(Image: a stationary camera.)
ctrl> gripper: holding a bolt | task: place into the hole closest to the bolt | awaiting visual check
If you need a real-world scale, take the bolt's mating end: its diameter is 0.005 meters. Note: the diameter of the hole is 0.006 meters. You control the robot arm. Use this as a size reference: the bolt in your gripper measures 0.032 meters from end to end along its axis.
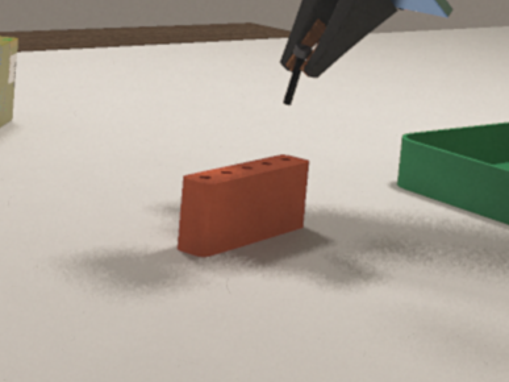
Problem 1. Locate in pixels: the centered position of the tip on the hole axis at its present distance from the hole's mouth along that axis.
(290, 103)
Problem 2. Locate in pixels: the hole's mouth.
(285, 159)
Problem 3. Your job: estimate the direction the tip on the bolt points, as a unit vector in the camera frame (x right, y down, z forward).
[-0.32, 0.90, 0.30]
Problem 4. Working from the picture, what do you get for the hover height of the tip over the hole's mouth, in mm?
29.7 mm
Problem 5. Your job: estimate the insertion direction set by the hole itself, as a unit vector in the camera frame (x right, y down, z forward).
[-0.11, 0.99, 0.11]
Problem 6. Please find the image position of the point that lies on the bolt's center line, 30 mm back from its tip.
(303, 51)
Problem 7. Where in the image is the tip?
(286, 103)
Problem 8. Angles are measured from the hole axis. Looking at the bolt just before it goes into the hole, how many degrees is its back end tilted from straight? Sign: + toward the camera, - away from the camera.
+13°
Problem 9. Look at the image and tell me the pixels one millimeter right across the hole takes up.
1.9
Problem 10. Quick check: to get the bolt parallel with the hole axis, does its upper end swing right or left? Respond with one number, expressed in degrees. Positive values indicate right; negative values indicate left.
-11
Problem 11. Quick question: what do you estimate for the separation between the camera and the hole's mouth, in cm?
64.5 cm
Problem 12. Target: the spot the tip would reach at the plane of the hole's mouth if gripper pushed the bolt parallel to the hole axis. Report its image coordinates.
(281, 159)
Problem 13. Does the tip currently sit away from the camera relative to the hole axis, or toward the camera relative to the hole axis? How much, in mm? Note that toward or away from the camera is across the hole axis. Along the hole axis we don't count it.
Can't tell exactly from this view: probably between 4.0 mm toward and 9.0 mm away. A closer look or another angle would help.
